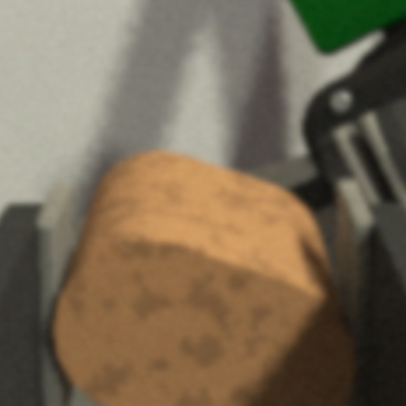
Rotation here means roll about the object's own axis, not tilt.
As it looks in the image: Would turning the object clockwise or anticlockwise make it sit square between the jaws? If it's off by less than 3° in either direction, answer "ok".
Anticlockwise
